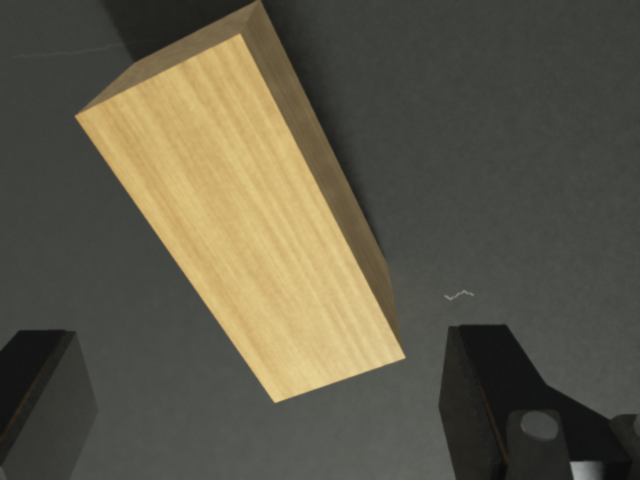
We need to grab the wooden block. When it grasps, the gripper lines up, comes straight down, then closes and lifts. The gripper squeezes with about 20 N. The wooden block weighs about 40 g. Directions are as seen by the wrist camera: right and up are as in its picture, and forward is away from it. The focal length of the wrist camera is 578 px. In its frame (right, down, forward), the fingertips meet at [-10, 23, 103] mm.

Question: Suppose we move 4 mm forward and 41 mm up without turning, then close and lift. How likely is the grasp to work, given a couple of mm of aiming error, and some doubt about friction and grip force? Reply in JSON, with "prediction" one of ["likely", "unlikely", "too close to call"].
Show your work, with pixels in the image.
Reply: Open fingertips: [95, 147] and [436, 142]
Their height above the table: 20 mm
Way in: clear.
The fingers overlap it by 14 mm from their tips.
Width at the pads: 35 mm
Once gripped, the pads press on it head-on.
Weight: about 40 g
Center of mass: [267, 207], 16 mm horizontally from the middle of where it's gripped
The pads can hold that.
Answer: {"prediction": "likely"}
